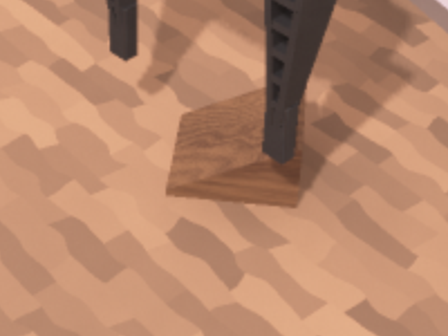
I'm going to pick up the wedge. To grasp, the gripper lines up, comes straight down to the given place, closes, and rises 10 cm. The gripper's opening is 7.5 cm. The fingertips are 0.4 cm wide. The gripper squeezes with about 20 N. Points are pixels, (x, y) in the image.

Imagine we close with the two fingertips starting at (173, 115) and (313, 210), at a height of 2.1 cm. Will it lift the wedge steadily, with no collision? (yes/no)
no
